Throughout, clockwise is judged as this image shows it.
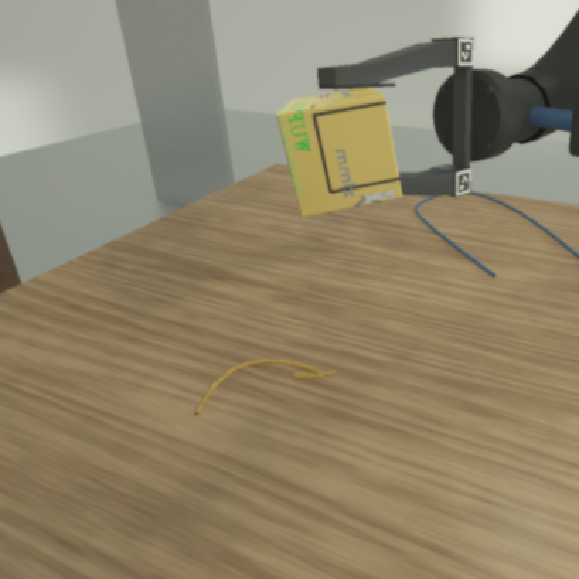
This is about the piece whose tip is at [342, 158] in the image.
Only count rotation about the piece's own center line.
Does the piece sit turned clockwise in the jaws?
no

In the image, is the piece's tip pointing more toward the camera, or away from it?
toward
